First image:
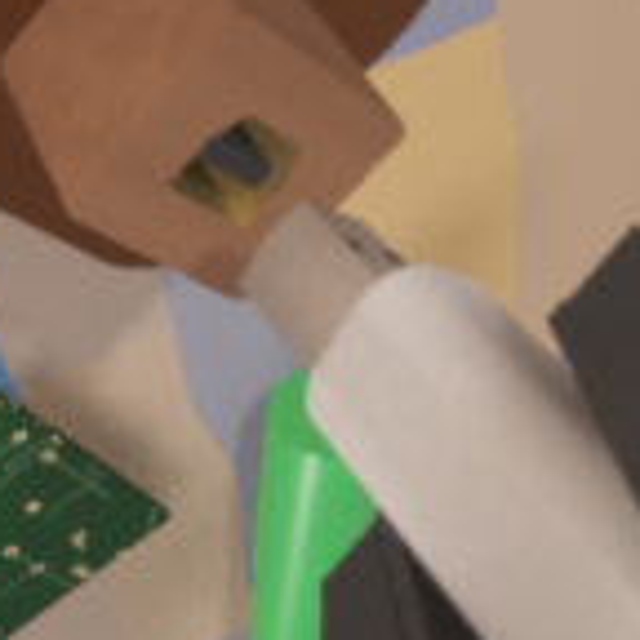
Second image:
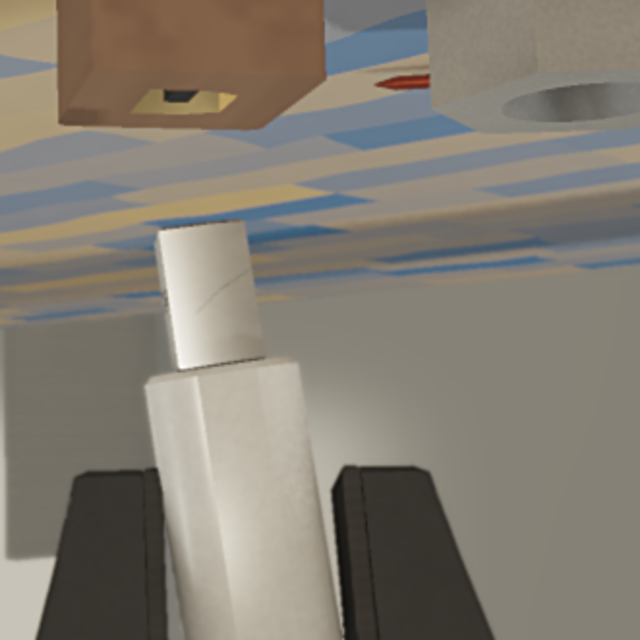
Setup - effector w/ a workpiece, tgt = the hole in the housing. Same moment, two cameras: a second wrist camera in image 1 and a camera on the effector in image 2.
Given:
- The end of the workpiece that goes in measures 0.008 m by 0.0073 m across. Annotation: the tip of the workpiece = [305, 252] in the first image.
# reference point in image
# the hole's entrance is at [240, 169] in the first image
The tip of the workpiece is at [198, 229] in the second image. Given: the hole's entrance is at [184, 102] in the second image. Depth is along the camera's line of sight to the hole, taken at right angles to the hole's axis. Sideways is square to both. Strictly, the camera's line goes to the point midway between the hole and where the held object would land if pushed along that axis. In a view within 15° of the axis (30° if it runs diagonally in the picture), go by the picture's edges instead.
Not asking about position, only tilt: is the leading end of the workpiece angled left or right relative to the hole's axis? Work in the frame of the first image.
Left

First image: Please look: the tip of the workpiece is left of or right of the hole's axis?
Right

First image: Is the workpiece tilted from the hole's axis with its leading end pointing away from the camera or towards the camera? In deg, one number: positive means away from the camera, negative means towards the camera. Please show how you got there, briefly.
Leading end at [305, 252]
30 mm back along its center line: [559, 535]
If it were straight, that would be at [518, 584]
The difference has a component of 17.9 px towards the camera
At about 9.09 px/mm, that's 17.9 / 9.09 = 2.0 mm
Its rear end leans asin(2.0 / 30) = 4° that way, so its leading end points away from the camera
So: 4

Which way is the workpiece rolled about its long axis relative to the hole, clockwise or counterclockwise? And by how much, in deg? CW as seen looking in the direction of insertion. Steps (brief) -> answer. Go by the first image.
Across its leading end, its midline runs from [279, 295] to [332, 208]
Matched to the hole, that would run from [272, 292] to [338, 211]
So it's rolled about 10° counterclockwise
So: 10 degrees counterclockwise
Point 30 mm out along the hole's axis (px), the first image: [420, 453]
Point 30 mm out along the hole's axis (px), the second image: [193, 451]
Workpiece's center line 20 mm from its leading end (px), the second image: [234, 463]
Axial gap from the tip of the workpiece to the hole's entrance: 11.2 mm
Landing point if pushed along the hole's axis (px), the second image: [194, 102]
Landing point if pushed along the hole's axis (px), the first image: [245, 160]
